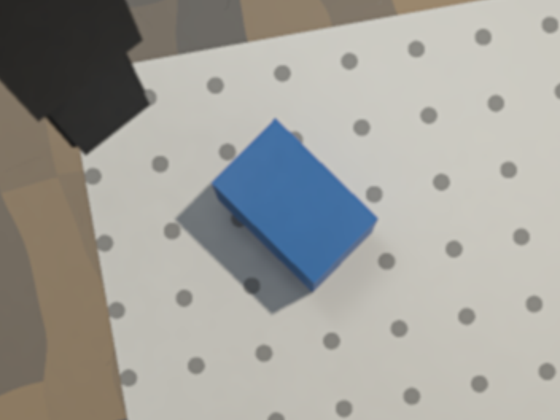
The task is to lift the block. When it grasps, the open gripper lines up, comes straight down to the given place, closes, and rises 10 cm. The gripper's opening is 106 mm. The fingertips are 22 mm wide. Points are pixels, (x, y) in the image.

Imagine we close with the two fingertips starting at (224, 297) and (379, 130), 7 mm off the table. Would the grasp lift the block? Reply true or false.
true
